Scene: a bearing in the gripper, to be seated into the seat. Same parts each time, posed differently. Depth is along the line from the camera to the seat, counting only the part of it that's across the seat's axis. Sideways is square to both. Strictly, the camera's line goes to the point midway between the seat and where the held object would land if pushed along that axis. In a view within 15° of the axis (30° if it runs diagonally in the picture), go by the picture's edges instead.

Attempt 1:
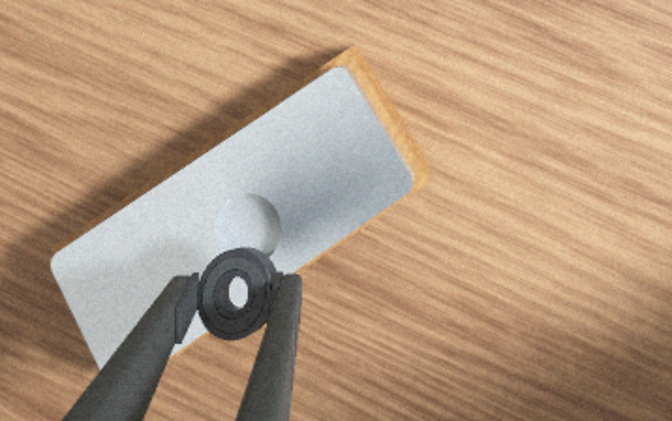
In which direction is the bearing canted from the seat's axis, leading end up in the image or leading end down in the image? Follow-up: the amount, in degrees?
14.1 degrees down
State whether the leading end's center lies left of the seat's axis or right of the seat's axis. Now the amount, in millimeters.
6 mm right
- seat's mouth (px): (248, 229)

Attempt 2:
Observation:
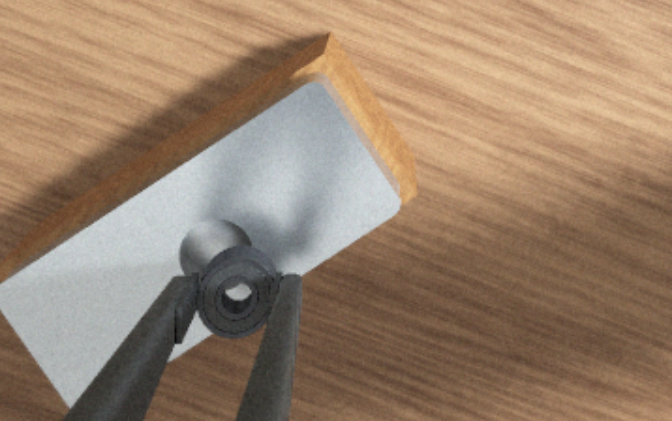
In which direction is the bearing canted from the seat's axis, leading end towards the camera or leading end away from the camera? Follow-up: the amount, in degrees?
9.0 degrees away
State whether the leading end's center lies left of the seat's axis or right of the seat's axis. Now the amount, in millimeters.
9 mm right
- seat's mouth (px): (216, 255)

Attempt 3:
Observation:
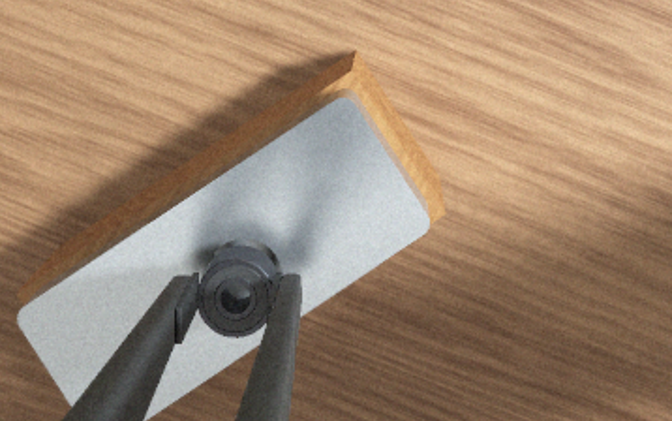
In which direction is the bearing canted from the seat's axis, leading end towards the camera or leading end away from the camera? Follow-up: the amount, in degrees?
0.0 degrees
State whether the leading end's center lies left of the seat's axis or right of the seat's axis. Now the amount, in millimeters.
0 mm
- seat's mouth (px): (244, 276)

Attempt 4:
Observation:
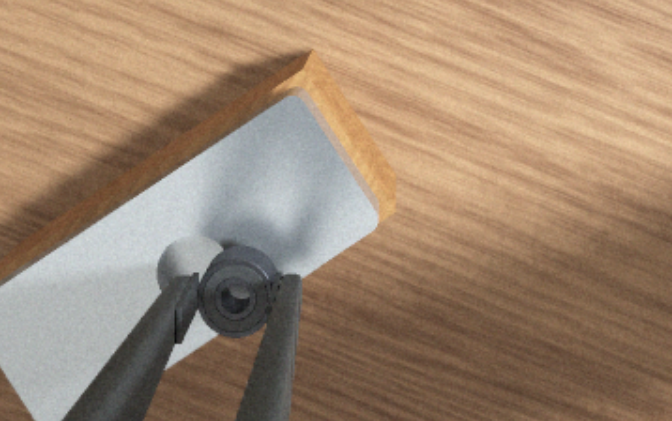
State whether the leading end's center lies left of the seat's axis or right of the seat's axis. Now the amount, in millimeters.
13 mm right
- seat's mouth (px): (194, 272)

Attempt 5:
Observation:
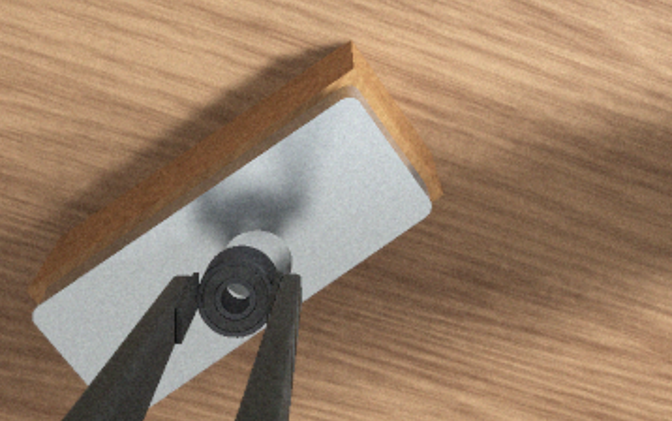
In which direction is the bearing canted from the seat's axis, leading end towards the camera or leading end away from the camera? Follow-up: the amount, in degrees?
5.8 degrees away
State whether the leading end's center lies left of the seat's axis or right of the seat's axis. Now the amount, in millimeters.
3 mm left
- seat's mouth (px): (255, 264)

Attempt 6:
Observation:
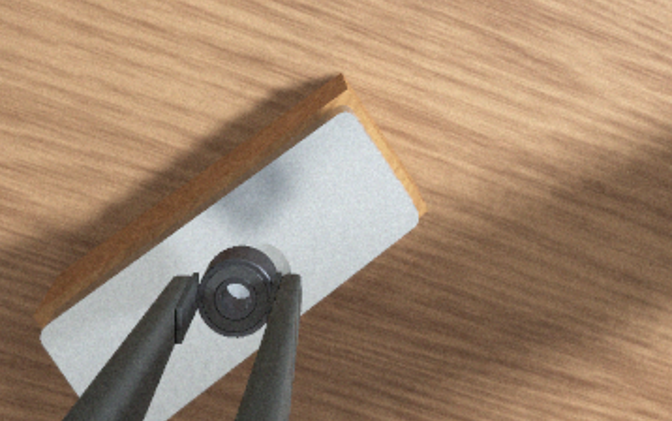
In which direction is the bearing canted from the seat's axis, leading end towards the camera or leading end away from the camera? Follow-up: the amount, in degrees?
3.7 degrees towards
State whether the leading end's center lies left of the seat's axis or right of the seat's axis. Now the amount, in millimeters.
4 mm left
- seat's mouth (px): (256, 277)

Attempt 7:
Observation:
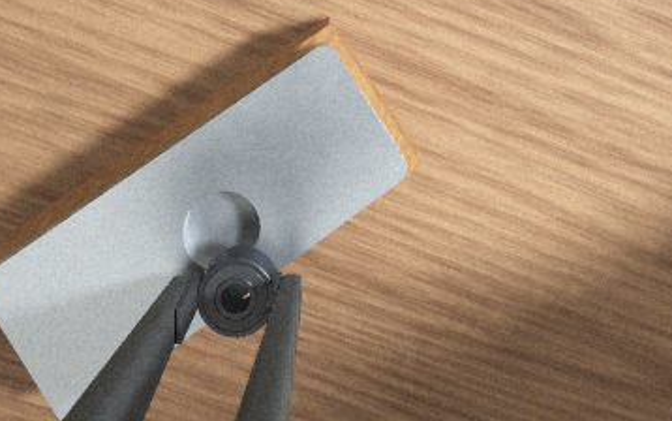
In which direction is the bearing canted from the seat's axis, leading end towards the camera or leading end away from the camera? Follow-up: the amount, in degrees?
6.5 degrees towards
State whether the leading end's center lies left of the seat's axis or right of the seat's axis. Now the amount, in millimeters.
9 mm right
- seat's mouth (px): (221, 230)

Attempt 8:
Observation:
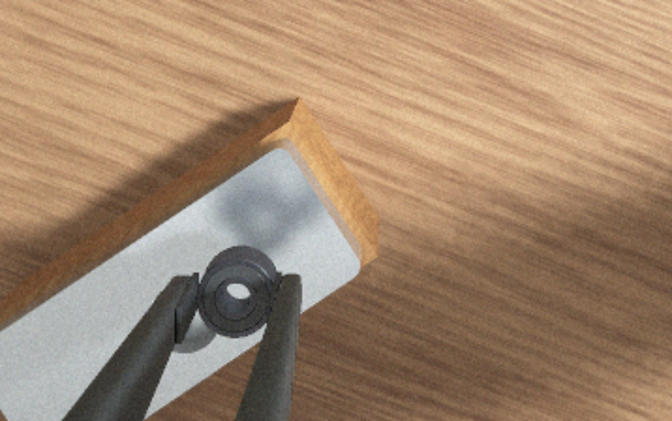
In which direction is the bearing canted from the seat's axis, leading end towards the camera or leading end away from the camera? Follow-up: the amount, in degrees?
0.5 degrees away
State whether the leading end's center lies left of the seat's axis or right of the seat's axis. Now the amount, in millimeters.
11 mm right
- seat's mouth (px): (185, 317)
